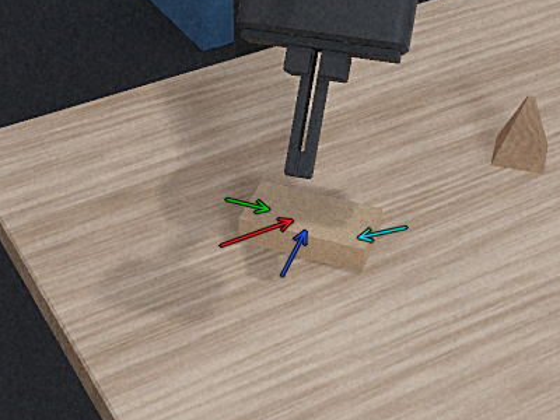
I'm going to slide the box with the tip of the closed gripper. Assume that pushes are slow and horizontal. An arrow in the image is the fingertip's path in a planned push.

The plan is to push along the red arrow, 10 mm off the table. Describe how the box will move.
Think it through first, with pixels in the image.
The push goes from (220, 245) to (291, 220).
In the image, it goes mostly right.
The center of mass is at (310, 225).
The push's line passes above the center of mass.
Pushing right, above the center of mass, turns it clockwise.
Answer: It slides, and turns clockwise by about 40° (seen from above).
